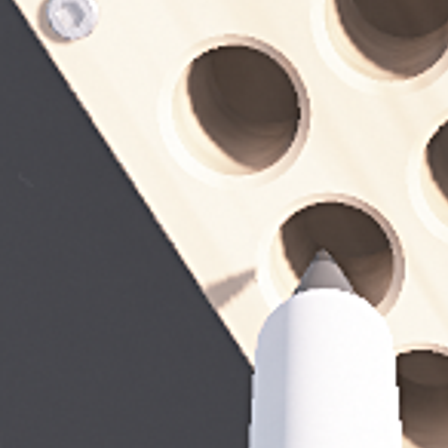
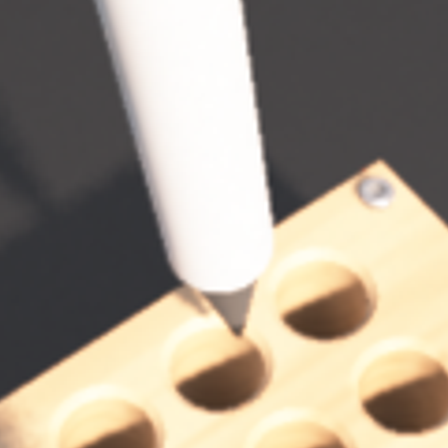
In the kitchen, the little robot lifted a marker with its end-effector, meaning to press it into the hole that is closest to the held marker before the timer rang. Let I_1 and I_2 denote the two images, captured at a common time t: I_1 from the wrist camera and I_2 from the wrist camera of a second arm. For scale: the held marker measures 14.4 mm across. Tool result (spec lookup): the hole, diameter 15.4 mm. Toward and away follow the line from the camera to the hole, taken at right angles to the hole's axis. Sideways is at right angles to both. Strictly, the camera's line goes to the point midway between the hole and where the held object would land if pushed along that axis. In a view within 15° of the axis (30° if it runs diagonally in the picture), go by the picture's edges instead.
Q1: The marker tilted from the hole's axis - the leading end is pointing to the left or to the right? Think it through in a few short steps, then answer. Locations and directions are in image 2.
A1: Leading end at (239, 334)
50 mm back along its center line: (200, 151)
If it were straight, that would be at (241, 110)
The difference has a component of 41.2 px to the left
At about 8.26 px/mm, that's 41.2 / 8.26 = 5.0 mm
Its tail end leans asin(5.0 / 50) = 6° that way, so its leading end points to the right
Answer: Right

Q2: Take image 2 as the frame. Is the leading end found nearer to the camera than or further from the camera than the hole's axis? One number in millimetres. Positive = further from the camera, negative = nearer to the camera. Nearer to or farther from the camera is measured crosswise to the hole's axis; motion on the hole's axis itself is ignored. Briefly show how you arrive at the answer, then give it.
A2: Image 2: leading end at (239, 334), hole at (216, 363)
Image 1: leading end at (323, 256), hole at (330, 267)
Let g be the gap along the axis, d the offset away from image 2's camera, and s the offset to the right in image 2
s ≈ 3.4 mm
In image 2 it looks 4.4 mm out along the axis: 0.52 g + 0.85 d - 0.01 s = 4.4
In image 1 it looks -1.2 mm across the axis (right is positive): -0.97 d - 0.25 s = -1.2
Solving: g = 7.9 mm, d = 0.4 mm
Answer: 0.4

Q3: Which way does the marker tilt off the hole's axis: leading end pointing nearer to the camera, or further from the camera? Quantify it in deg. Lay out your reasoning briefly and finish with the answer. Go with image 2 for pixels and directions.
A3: Leading end at (239, 334)
50 mm back along its center line: (200, 151)
If it were straight, that would be at (241, 110)
The difference has a component of 37.9 px nearer to the camera
At about 6.64 px/mm, that's 37.9 / 6.64 = 5.7 mm
Its tail end leans asin(5.7 / 50) = 7° that way, so its leading end points further from the camera
Answer: 7° further

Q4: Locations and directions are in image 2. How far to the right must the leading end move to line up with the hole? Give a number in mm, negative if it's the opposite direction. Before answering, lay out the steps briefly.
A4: Leading end at (239, 334), hole at (216, 363)
Gap along the axis ≈ 8.0 mm
Pushed straight in, it lands at (238, 361)
Its miss has a component of 21.8 px to the right
Scale that way ≈ 6.33 px/mm
Offset = 21.8 / 6.33 = 3.4 mm
Answer: -3.4
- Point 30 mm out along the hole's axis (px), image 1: (302, 341)
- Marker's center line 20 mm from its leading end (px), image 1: (323, 324)
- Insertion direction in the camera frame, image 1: [0.11, -0.41, 0.90]
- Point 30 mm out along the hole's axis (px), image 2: (215, 250)
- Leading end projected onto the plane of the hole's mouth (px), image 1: (329, 238)
